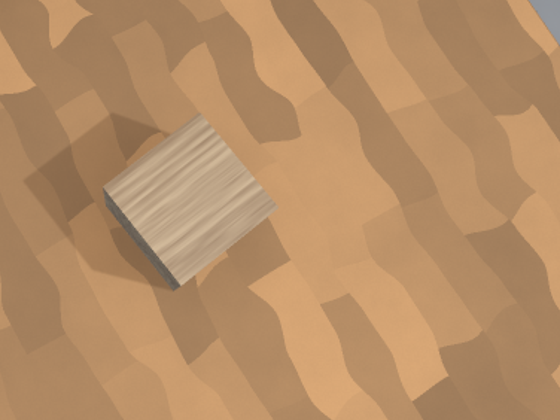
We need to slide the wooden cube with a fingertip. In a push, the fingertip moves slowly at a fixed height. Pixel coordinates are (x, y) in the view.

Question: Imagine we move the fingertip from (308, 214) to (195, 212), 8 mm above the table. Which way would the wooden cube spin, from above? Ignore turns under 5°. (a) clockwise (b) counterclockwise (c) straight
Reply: a
